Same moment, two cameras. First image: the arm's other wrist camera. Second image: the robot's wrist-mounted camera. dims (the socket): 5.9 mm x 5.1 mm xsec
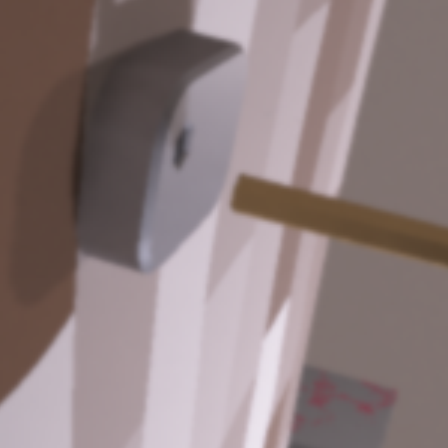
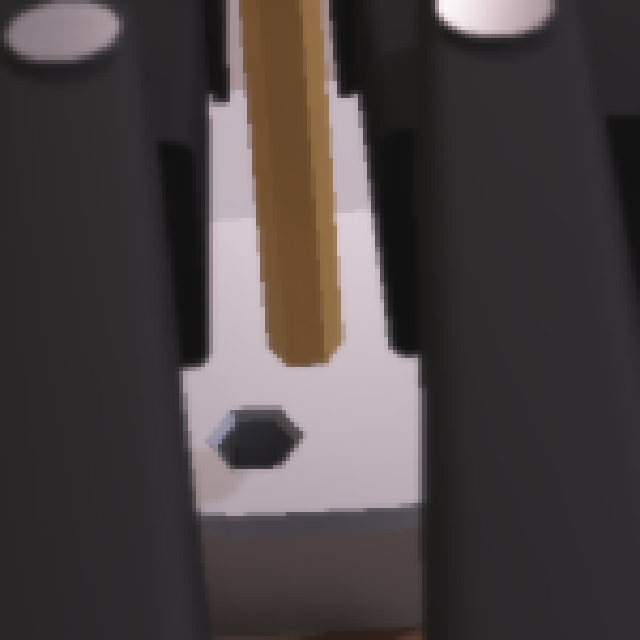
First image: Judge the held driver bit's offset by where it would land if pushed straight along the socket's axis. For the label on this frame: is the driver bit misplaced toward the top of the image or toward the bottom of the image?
Bottom
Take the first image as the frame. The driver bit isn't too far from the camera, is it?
Yes, it is.
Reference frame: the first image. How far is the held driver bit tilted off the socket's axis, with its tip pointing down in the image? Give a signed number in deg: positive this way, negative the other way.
1
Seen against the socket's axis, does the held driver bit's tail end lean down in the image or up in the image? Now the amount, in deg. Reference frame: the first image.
Up, 1 degree
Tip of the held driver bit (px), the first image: (235, 192)
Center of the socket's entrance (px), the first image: (183, 146)
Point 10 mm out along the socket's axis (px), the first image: (254, 166)
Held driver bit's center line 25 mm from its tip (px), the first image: (420, 240)
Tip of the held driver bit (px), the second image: (305, 347)
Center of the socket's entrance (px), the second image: (255, 437)
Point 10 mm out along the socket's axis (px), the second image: (247, 328)
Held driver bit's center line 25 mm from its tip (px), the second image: (283, 45)
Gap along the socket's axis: 8.3 mm
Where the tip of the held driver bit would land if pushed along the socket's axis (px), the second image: (310, 438)
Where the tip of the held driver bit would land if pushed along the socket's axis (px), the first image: (177, 175)
